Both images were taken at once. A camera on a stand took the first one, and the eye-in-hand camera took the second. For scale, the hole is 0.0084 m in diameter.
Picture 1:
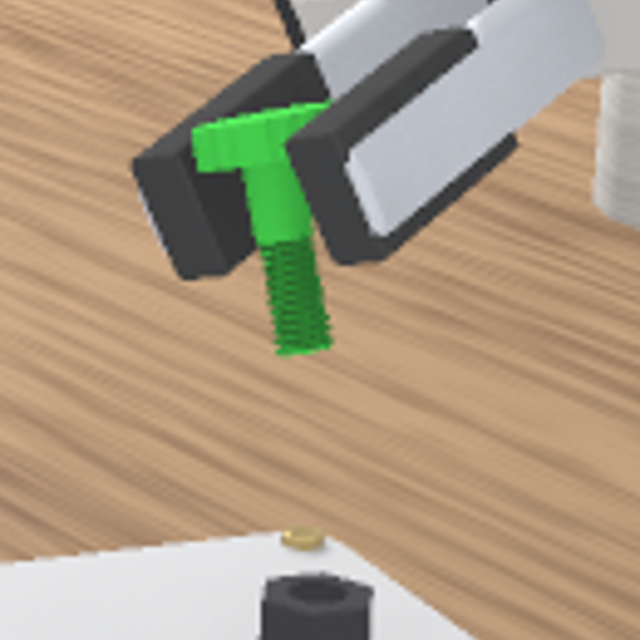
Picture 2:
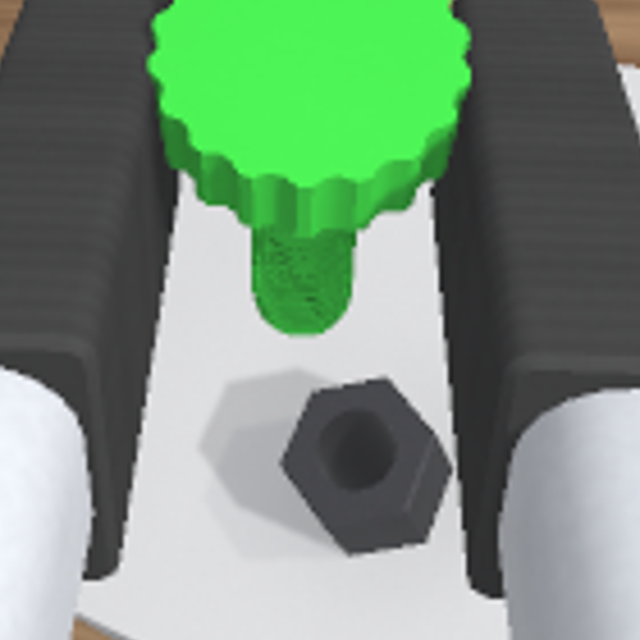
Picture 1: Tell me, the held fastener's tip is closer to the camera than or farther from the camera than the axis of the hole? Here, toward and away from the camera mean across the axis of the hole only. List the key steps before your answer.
Picture 1: bottom at [305, 350], hole at [317, 592]
Picture 2: bottom at [301, 293], hole at [356, 449]
Let g be the gap along the axis, d the offset away from picture 1's camera, and s the offset to the right in picture 1
s ≈ -3.2 mm
In picture 1 it looks 31.8 mm out along the axis: 0.94 g + 0.35 d = 31.8
In picture 2 it looks 12.1 mm out along the axis: 0.4 g - 0.91 d - 0.1 s = 12.1
Solving: g = 33.2 mm, d = 1.7 mm
Answer: Farther
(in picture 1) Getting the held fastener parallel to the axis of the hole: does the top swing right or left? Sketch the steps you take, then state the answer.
Bottom at [305, 350]
30 mm back along its center line: [265, 127]
If it were straight, that would be at [316, 130]
The difference has a component of 51.8 px left
At about 7.77 px/mm, that's 51.8 / 7.77 = 6.7 mm
Its top leans asin(6.7 / 30) = 13° that way, so its bottom points right
Answer: Right
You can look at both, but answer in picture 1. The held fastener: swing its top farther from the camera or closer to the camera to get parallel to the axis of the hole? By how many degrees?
Closer, 11 degrees
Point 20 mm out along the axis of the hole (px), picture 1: [325, 451]
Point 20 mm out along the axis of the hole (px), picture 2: [302, 370]
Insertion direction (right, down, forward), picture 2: [0.29, 0.59, 0.76]
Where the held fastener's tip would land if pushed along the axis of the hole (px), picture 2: [391, 440]
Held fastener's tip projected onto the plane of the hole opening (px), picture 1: [293, 585]
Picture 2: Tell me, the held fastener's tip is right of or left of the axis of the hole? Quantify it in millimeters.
Right, 3.7 mm
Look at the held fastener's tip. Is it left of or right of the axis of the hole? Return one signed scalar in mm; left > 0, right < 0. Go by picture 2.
-3.7
